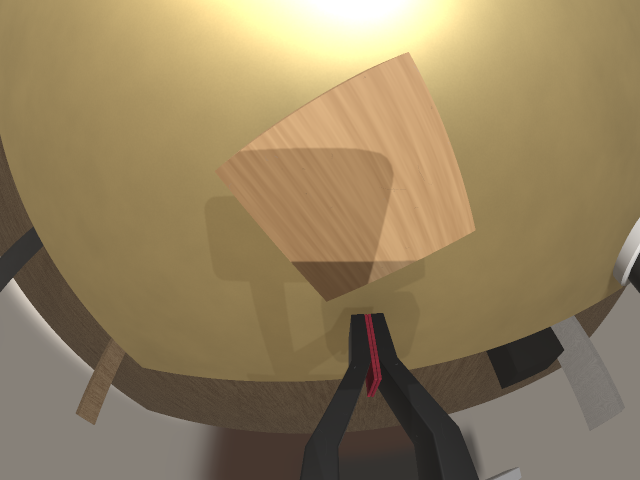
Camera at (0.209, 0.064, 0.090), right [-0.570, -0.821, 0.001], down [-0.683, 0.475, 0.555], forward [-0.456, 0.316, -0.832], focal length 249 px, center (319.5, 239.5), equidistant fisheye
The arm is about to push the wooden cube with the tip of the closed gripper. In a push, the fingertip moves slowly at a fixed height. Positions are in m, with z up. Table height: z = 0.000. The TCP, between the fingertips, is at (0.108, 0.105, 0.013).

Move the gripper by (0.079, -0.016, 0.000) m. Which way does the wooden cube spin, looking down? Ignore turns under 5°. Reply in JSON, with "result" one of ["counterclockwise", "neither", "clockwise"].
{"result": "clockwise"}
